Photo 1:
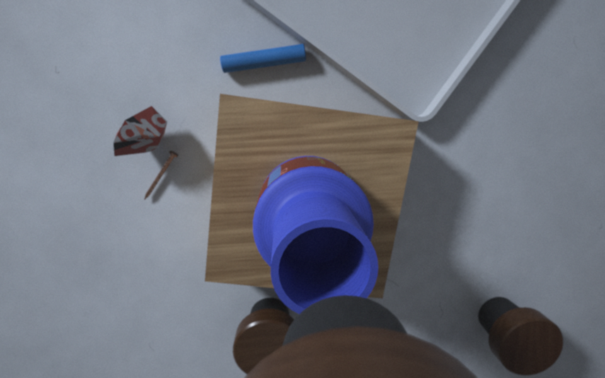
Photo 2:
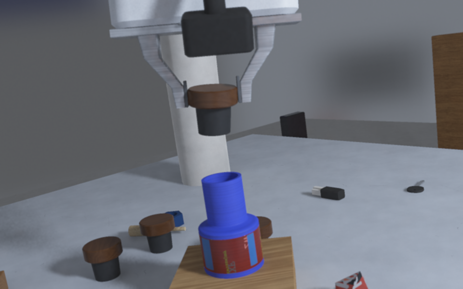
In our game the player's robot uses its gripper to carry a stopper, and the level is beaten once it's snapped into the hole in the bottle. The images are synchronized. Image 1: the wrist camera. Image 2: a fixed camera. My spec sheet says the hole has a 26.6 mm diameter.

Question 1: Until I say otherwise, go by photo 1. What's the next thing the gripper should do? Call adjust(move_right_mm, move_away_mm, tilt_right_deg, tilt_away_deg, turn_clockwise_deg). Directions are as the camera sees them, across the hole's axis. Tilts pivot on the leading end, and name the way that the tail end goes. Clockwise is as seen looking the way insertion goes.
adjust(0.0, -0.1, 4, 6, 0)

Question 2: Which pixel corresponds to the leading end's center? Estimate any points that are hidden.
(346, 356)

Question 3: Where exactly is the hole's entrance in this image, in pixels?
(324, 270)

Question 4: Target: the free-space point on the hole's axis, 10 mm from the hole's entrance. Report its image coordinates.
(329, 288)

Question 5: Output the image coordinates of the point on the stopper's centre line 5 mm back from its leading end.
(348, 373)

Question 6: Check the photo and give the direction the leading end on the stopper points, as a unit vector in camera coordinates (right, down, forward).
[0.05, -0.13, 0.99]

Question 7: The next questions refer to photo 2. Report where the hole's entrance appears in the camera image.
(221, 177)

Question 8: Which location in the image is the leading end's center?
(214, 132)

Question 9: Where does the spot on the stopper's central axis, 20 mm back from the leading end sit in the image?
(213, 106)

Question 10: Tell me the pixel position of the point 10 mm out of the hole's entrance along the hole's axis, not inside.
(219, 164)

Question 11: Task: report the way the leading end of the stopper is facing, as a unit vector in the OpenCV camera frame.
[0.04, 0.96, 0.28]

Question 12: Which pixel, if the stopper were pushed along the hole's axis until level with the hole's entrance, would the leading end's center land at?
(221, 177)

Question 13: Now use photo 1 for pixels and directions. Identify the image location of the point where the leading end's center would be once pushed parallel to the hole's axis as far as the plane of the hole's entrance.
(324, 271)
